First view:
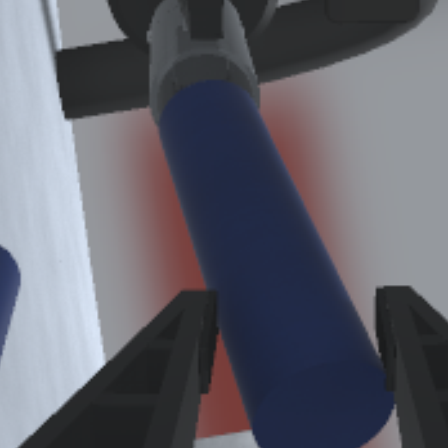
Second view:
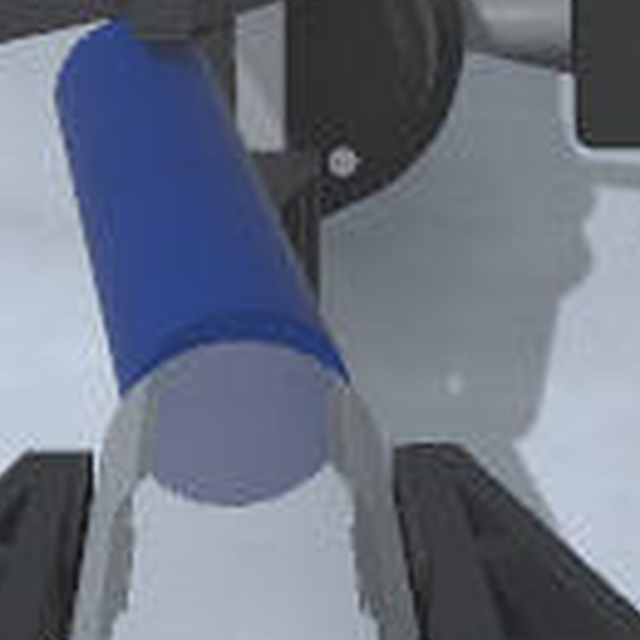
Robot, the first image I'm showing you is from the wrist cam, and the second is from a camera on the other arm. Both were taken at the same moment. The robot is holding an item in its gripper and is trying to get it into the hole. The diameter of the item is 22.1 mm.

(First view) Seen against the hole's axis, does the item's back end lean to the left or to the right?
Right
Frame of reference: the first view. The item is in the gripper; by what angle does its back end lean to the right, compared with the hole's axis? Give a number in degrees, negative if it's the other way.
+7
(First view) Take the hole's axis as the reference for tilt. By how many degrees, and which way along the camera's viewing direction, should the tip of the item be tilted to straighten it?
10° away from the camera
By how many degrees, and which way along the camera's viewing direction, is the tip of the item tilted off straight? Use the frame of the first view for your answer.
10° toward the camera
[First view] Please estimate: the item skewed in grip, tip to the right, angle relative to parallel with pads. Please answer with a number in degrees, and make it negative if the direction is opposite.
-15
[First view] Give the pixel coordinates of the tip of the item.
(208, 125)
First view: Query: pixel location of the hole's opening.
(205, 100)
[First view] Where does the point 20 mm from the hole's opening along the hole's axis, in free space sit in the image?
(209, 132)
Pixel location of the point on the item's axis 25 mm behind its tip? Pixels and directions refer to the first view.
(233, 187)
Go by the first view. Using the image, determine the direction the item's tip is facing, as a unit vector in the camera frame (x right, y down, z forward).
[-0.21, -0.44, 0.87]
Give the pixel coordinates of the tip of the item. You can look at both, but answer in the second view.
(240, 410)
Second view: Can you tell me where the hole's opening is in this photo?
(242, 475)
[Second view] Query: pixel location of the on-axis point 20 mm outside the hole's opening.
(241, 394)
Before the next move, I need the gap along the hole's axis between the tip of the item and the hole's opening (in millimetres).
15.3
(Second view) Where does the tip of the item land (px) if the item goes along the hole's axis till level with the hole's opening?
(240, 474)
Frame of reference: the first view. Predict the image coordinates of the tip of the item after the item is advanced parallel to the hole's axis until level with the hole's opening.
(205, 101)
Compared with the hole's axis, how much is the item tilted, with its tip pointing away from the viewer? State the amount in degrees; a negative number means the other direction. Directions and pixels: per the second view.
+8
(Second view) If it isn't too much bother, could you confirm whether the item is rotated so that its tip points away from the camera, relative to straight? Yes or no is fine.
Yes
